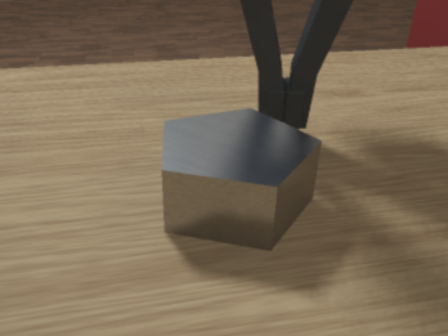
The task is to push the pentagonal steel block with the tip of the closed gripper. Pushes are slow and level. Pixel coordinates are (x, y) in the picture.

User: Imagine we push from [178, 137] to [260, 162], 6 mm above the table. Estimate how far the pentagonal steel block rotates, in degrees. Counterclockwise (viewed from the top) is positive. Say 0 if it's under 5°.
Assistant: -35

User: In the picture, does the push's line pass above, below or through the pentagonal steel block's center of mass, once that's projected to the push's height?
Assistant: Above it

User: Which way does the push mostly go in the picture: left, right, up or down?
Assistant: right
